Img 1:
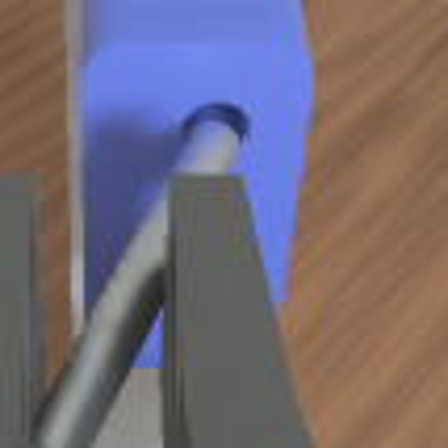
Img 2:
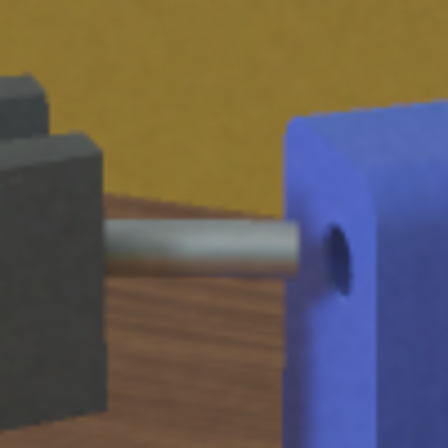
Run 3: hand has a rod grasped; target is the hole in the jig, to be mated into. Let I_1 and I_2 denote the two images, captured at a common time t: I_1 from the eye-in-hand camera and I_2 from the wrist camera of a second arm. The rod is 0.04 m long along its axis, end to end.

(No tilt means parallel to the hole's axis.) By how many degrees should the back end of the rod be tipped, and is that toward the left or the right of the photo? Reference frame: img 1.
21°, toward the right.
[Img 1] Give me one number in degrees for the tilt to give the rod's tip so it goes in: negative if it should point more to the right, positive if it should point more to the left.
+21°
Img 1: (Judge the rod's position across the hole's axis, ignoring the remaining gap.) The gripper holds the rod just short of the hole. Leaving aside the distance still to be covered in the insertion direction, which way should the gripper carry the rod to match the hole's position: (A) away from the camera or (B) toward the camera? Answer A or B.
A
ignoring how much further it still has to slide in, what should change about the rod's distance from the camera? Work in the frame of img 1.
make it farther
